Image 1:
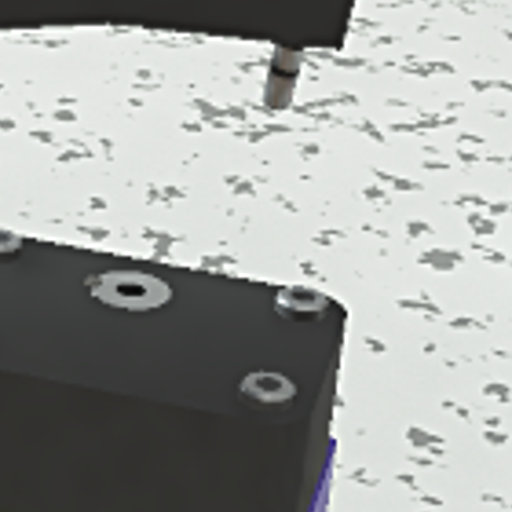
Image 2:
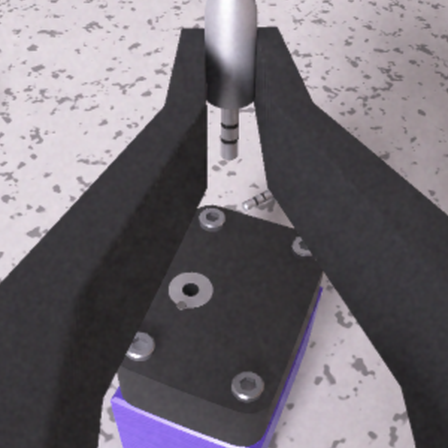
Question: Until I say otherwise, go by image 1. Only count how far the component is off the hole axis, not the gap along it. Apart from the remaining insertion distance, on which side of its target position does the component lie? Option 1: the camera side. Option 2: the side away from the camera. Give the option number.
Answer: 1

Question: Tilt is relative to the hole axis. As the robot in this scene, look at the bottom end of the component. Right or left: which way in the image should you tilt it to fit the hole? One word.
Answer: right

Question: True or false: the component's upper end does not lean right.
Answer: false

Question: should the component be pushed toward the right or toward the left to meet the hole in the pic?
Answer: toward the left

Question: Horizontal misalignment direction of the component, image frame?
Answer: right
